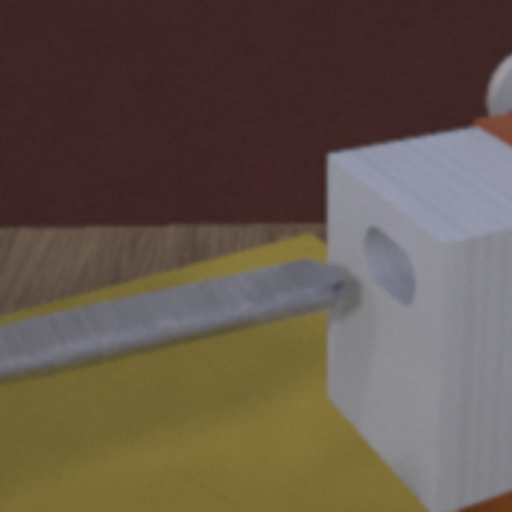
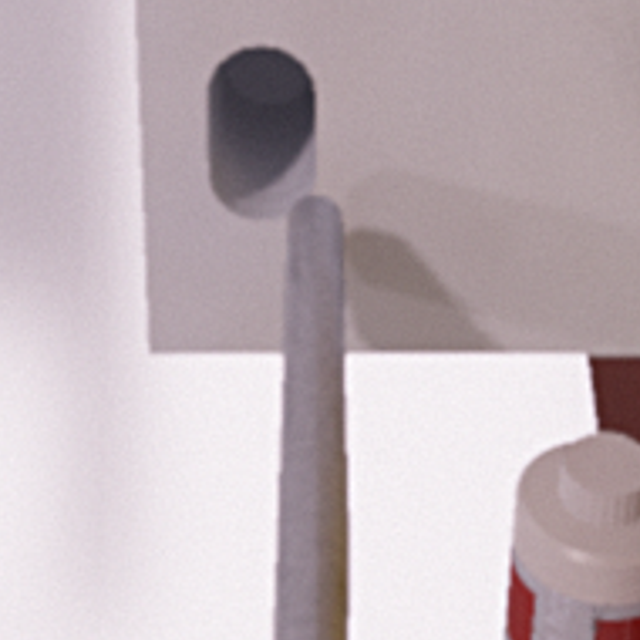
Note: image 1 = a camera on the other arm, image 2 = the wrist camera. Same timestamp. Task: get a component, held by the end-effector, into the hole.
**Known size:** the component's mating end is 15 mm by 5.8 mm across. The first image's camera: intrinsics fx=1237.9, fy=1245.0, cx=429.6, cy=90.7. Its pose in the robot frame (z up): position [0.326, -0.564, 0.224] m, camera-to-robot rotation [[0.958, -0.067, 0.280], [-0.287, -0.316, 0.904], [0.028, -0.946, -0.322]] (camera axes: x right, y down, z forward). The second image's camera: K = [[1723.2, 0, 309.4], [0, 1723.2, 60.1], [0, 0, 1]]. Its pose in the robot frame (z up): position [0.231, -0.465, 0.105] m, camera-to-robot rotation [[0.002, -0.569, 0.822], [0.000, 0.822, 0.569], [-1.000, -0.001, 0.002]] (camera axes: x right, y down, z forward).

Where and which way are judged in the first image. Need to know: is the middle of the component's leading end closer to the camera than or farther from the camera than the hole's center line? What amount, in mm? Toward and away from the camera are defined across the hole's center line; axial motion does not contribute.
Farther, 11.1 mm
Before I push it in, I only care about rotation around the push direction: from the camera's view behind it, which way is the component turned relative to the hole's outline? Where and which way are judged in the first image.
Clockwise
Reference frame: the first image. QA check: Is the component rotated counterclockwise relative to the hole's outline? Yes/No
No
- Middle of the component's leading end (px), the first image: (335, 279)
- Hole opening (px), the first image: (388, 265)
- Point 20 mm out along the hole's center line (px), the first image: (297, 287)
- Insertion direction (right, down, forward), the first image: [0.86, -0.14, 0.49]
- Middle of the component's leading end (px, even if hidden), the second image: (313, 240)
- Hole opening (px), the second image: (261, 135)
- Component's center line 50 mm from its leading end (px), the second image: (311, 521)
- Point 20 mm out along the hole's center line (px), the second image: (256, 214)
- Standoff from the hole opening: 7.1 mm
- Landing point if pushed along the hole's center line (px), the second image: (313, 211)
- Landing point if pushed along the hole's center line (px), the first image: (366, 271)
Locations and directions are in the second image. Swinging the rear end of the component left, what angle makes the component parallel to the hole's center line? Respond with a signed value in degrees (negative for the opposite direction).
0
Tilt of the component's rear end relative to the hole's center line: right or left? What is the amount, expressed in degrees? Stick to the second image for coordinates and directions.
0 degrees
